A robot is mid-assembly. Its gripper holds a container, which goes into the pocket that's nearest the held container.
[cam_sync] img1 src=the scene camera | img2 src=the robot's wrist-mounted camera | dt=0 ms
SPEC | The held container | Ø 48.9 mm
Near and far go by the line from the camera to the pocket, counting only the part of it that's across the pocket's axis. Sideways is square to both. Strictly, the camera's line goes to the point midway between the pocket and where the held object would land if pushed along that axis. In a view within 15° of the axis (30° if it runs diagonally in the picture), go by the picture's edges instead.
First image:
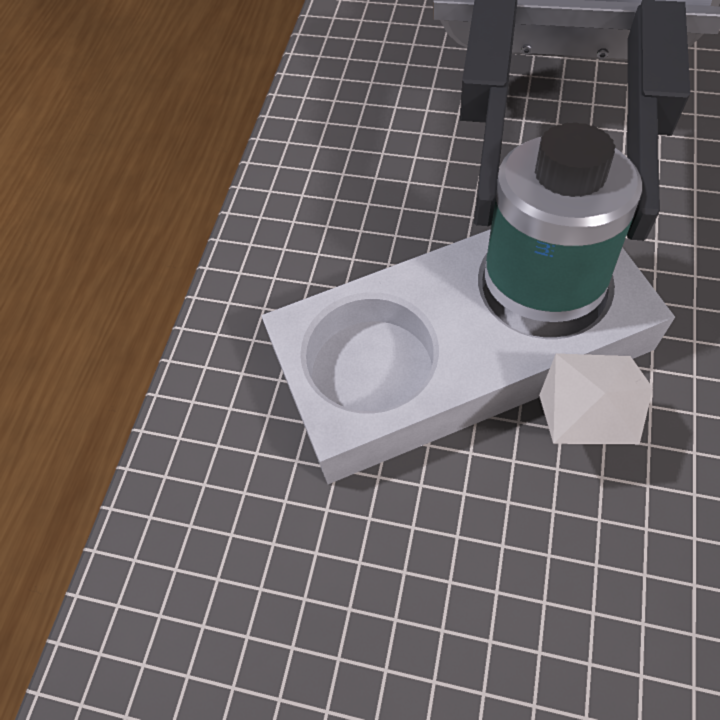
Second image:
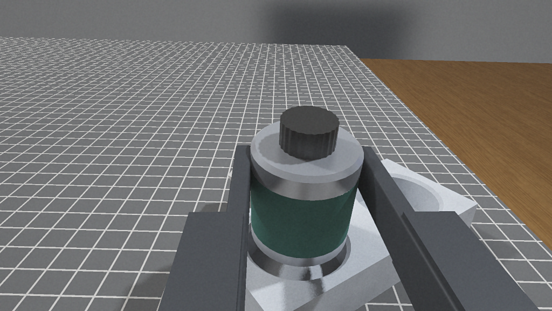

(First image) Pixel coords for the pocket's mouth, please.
(545, 281)

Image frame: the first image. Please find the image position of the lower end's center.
(544, 278)

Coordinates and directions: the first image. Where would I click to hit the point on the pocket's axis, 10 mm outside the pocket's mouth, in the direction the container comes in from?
(549, 267)

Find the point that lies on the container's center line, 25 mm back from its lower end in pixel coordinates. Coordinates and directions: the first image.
(555, 233)

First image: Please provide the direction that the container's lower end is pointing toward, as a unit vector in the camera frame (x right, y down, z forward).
[0.05, 0.59, 0.81]

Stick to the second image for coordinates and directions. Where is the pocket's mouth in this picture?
(296, 239)

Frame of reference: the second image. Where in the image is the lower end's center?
(298, 229)

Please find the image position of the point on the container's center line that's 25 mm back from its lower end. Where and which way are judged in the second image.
(302, 193)

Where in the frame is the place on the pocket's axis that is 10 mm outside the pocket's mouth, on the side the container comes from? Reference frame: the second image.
(297, 223)

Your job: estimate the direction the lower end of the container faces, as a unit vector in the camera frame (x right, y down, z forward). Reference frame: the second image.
[-0.03, 0.82, 0.57]

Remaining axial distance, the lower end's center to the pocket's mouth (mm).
4.5 mm

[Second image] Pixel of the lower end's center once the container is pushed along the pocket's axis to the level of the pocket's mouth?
(297, 236)

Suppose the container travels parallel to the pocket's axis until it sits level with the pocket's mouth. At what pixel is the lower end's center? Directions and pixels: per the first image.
(542, 285)

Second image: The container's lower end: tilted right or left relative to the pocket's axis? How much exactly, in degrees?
1° left

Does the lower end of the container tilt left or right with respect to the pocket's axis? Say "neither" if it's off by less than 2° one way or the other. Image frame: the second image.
neither

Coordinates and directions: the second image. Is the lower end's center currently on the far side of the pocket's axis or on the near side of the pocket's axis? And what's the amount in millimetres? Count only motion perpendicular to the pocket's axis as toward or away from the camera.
2.1 mm to the far side

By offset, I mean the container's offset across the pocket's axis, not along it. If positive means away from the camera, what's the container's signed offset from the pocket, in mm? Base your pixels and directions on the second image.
+2.1 mm

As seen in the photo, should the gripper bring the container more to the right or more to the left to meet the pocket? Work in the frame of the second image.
It should bring it more to the left.

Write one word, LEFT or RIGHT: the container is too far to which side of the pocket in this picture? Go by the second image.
RIGHT

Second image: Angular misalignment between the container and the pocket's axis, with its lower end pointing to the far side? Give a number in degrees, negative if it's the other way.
8

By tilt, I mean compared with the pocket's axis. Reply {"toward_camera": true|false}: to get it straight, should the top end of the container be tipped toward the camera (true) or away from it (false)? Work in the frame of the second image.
{"toward_camera": false}

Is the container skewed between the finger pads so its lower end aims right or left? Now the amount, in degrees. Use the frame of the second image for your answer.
0°

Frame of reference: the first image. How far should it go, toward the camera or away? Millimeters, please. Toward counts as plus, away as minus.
-2.1 mm

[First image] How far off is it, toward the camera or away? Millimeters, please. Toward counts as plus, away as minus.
+2.1 mm
